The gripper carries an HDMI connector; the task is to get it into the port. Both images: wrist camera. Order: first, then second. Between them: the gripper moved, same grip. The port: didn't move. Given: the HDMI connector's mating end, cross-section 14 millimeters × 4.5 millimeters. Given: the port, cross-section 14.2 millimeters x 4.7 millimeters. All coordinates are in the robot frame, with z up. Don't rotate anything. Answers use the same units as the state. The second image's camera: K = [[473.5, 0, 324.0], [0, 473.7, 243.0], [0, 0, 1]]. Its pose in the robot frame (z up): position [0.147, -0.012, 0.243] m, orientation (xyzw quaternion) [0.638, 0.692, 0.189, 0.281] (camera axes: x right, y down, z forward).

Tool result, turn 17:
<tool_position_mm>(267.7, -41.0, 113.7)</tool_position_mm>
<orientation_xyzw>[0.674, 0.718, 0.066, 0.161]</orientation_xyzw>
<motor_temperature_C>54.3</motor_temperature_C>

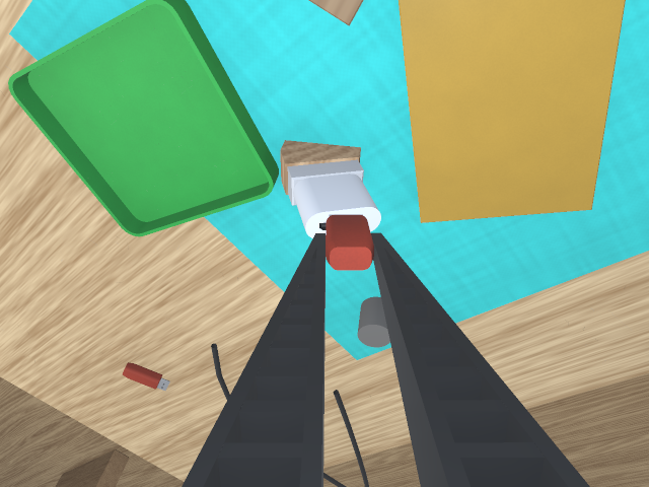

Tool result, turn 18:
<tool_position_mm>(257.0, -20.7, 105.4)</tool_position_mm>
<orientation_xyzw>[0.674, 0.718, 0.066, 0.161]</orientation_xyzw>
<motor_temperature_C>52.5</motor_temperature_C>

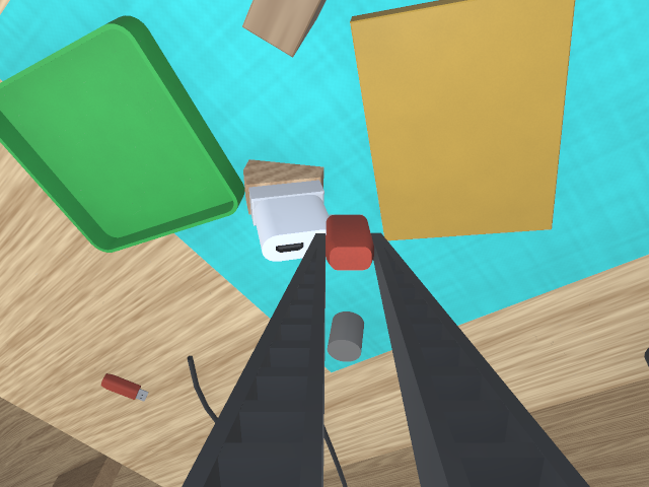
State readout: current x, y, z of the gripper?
(257.0, -20.7, 105.4)
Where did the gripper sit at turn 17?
(267.7, -41.0, 113.7)
